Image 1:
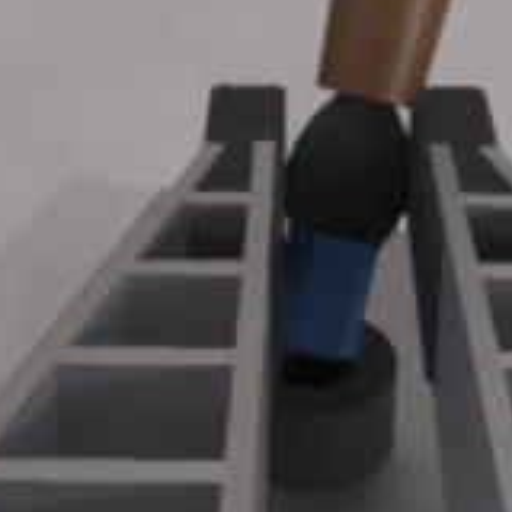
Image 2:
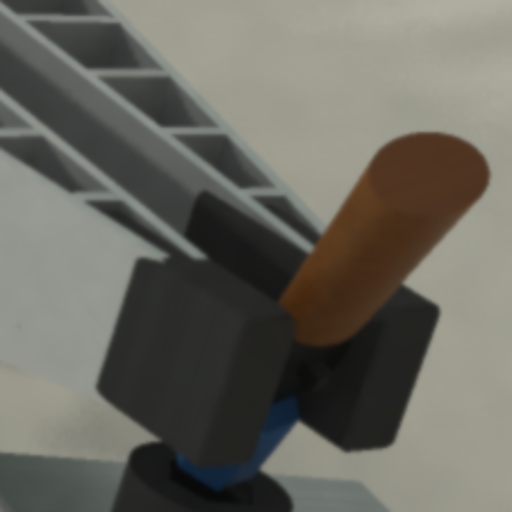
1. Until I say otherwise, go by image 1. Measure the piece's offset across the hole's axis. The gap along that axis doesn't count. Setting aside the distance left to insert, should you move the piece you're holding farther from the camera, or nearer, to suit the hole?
Farther
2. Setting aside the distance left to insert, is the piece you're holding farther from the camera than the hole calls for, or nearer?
Nearer
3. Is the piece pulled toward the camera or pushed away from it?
pulled
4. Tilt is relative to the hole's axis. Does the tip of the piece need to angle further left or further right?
Further right
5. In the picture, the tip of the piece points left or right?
left
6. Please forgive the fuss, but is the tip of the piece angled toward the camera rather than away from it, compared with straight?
Yes
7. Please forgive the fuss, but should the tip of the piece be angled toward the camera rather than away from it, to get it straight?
No
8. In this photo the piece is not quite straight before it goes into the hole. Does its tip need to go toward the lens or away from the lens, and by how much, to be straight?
Away from the lens, 28°
